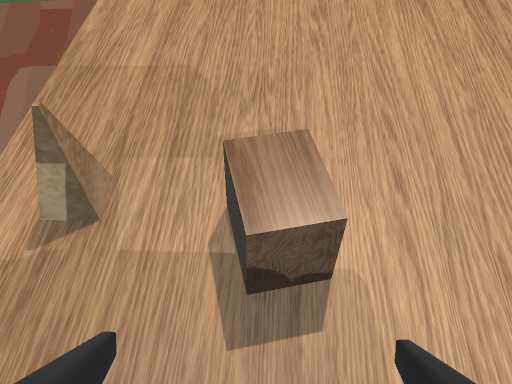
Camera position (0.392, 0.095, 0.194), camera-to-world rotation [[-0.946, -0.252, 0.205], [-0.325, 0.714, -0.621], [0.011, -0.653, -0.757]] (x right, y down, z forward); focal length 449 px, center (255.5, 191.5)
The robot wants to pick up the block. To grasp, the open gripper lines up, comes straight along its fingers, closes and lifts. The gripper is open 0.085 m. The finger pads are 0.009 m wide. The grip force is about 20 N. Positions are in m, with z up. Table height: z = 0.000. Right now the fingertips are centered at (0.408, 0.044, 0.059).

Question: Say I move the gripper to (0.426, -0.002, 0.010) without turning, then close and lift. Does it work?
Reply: No

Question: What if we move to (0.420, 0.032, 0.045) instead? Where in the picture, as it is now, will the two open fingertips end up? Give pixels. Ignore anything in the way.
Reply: (115, 316) and (356, 322)

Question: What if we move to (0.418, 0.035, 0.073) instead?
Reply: (92, 287) and (378, 294)

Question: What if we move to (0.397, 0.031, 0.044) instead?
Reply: (173, 337) and (421, 344)

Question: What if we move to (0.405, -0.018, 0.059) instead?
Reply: (206, 199) and (425, 205)

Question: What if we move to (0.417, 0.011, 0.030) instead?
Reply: (156, 290) and (366, 296)

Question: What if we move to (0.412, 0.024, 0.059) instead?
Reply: (139, 283) and (393, 290)
